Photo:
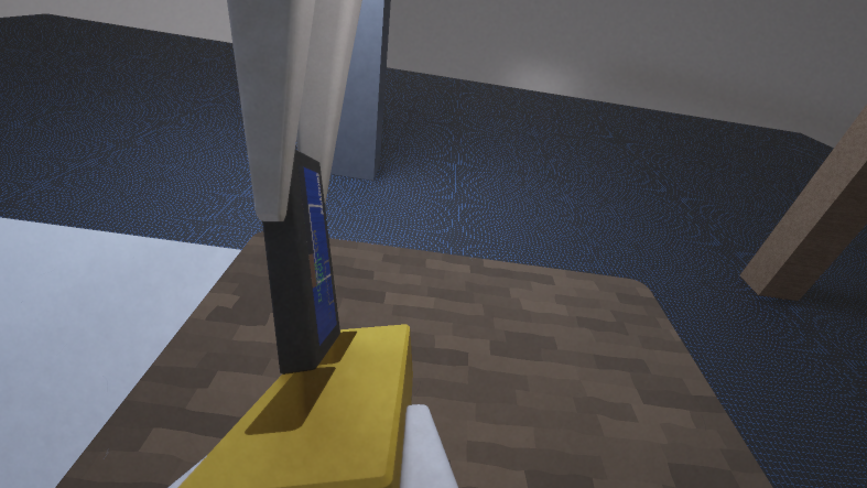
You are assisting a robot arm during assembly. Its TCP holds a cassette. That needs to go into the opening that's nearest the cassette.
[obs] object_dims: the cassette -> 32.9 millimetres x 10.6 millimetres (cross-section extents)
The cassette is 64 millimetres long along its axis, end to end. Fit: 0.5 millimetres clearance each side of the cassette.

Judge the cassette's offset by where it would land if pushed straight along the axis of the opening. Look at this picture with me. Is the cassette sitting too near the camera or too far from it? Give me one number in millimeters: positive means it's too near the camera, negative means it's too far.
+5 mm
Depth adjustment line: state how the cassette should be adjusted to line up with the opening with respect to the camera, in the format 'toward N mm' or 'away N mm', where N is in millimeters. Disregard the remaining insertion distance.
away 5 mm
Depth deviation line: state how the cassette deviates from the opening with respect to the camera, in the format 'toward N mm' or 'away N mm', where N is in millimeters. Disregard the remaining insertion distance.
toward 5 mm
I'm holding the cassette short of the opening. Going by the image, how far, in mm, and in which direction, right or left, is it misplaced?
6 mm, left
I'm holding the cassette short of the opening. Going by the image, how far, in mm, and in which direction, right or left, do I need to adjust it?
6 mm, right
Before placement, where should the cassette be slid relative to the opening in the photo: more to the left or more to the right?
It should be slid more to the right.
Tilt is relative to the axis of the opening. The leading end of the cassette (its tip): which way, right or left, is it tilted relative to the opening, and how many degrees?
Right, 4°
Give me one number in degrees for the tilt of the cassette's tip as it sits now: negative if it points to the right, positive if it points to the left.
-4°
